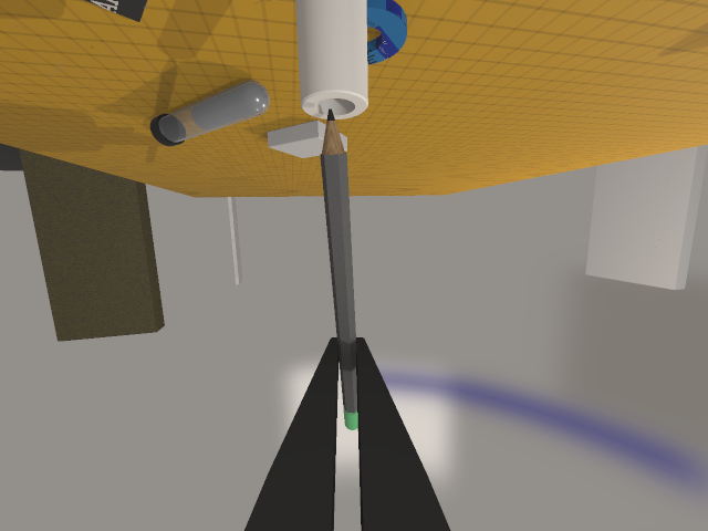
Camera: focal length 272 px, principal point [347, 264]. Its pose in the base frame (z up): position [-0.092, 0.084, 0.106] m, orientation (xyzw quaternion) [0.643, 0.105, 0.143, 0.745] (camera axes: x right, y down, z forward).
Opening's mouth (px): [334, 107]
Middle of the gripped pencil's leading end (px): [330, 109]
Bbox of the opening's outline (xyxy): [314, 98, 355, 115]
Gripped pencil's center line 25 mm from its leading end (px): [337, 205]
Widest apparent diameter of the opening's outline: 41 px
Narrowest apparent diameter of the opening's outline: 17 px
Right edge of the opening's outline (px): [355, 107]
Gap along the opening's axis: 0 mm
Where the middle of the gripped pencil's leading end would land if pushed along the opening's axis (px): [330, 107]
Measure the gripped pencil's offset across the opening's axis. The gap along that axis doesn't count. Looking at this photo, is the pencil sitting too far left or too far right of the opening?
It's sitting too far left.
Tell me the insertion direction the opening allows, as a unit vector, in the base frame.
[0.00, 0.00, -1.00]
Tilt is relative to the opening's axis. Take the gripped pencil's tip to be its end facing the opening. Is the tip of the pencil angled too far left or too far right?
Too far left
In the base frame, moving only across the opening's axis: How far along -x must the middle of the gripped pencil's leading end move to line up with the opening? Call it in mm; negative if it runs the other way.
-1
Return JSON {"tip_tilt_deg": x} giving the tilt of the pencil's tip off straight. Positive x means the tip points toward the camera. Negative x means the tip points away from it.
{"tip_tilt_deg": 19}
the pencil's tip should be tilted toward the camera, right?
no
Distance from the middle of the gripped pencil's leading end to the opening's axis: 1 mm
